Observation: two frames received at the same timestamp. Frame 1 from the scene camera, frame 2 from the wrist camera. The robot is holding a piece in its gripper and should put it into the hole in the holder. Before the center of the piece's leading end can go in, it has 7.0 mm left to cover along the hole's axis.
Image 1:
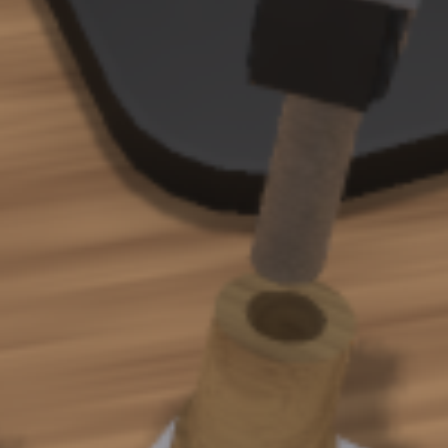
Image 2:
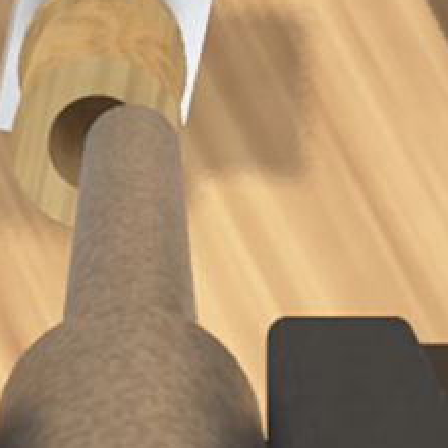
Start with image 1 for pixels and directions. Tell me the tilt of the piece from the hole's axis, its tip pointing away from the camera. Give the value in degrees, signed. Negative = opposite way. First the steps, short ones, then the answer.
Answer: If it were straight, the piece would be seen about 53° from end-on
It's seen about 52° from end-on
Its rear end leans 53 - 52 = 1° toward the camera, so its tip points away from the camera
Final answer: 1
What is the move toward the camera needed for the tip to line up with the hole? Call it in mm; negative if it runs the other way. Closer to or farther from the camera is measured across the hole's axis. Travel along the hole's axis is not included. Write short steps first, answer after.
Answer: Image 1: tip at (286, 261), hole at (285, 316)
Image 2: tip at (132, 152), hole at (97, 144)
Let g be the gap along the axis, d the offset away from image 1's camera, and s the offset to the right in image 1
s ≈ -1.8 mm
In image 1 it looks 8.3 mm out along the axis: 0.79 g + 0.62 d = 8.3
In image 2 it looks 4.2 mm across the axis (right is positive): 0.99 d + 0.15 s = 4.2
Solving: g = 7.0 mm, d = 4.5 mm
Final answer: 4.5
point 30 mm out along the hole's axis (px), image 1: (323, 160)
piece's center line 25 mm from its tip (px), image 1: (317, 130)
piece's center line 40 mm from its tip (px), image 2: (128, 397)
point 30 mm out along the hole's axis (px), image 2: (88, 288)
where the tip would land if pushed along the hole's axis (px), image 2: (132, 126)
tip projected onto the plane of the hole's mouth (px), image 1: (278, 296)
